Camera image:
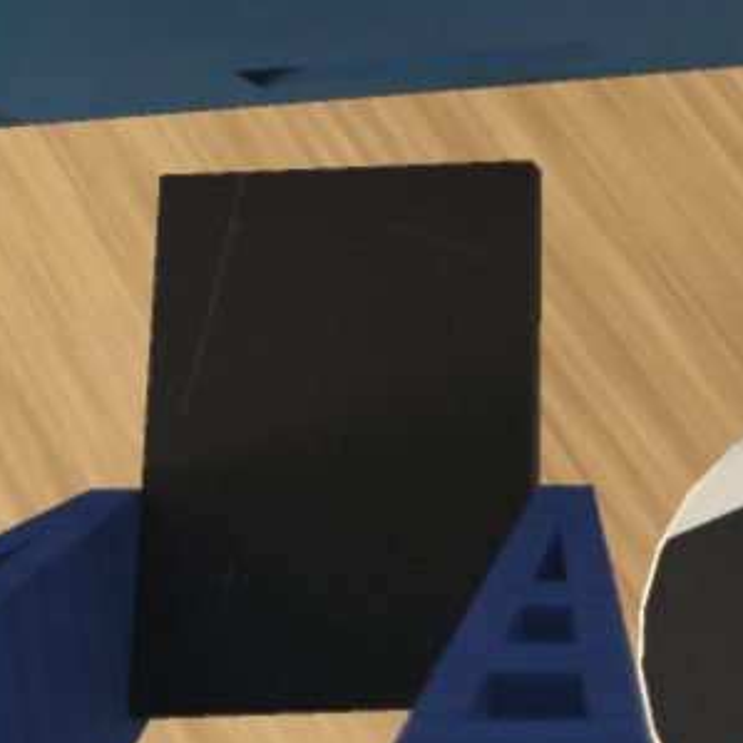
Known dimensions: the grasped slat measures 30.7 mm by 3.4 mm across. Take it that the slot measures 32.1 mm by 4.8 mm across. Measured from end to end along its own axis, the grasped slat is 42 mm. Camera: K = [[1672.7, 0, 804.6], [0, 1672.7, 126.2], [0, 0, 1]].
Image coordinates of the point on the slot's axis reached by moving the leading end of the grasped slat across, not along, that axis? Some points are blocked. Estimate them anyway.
[410, 173]
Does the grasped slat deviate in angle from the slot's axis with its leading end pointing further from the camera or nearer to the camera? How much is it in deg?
1° nearer
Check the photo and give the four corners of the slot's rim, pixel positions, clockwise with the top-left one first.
[230, 72], [585, 40], [606, 58], [262, 88]
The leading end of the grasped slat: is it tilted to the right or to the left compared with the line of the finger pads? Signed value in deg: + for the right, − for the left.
-2
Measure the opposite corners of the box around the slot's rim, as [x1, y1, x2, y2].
[230, 40, 606, 88]
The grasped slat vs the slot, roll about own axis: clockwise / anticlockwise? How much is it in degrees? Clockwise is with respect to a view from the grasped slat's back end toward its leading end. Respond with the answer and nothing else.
12° clockwise
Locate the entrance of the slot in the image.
[416, 65]
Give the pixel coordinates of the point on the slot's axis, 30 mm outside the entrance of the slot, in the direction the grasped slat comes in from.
[395, 425]
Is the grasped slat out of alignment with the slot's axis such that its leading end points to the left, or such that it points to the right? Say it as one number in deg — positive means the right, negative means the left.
-2
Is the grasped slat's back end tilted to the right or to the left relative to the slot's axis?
right
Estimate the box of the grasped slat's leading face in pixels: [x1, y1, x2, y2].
[159, 158, 541, 182]
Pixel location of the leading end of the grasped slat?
[352, 170]
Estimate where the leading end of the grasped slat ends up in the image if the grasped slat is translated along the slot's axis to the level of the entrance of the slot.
[359, 62]
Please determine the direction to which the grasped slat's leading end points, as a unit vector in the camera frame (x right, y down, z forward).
[-0.03, -0.97, 0.24]
